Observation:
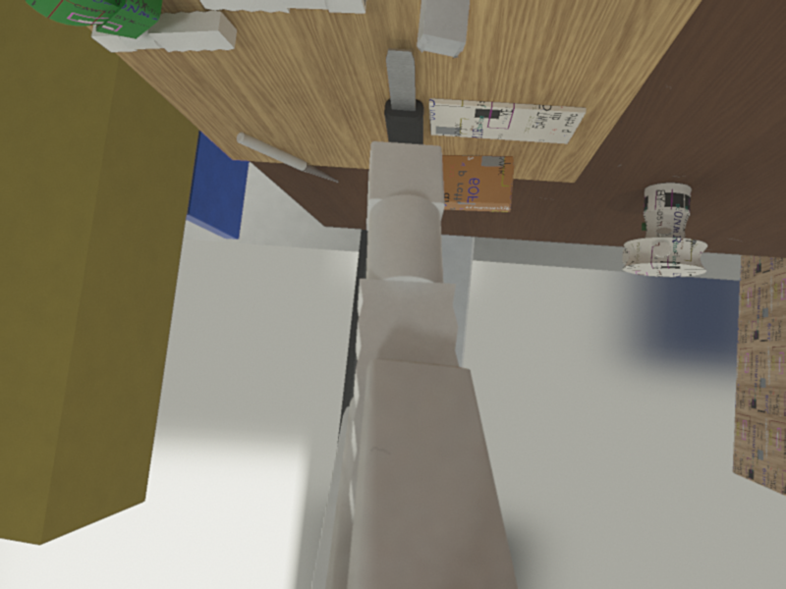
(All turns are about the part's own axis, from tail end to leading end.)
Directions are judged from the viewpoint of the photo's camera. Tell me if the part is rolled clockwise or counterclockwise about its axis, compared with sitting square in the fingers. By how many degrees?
Counterclockwise, 8.2 deg
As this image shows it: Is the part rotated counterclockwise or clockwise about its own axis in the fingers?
Counterclockwise
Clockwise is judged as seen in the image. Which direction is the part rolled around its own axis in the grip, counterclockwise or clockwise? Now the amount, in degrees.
Counterclockwise, 8.2 deg
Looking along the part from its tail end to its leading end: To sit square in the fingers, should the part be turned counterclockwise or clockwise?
Clockwise
